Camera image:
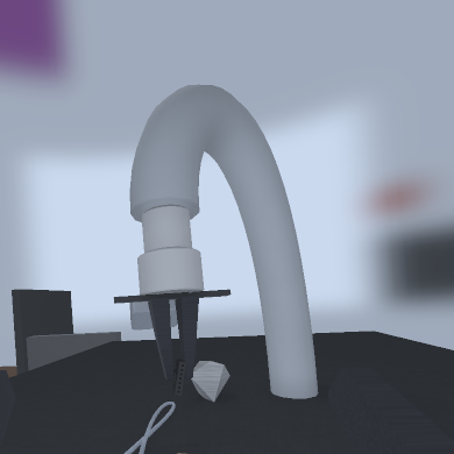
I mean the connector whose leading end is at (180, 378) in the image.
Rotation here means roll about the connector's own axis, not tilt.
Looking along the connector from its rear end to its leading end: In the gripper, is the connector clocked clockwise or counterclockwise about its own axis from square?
Counterclockwise
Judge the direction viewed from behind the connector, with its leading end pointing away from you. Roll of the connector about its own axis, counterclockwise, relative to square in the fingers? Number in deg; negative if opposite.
14
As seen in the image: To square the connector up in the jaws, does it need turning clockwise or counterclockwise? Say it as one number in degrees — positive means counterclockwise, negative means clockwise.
14
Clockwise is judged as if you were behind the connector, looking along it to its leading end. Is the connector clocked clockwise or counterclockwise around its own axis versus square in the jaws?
Counterclockwise
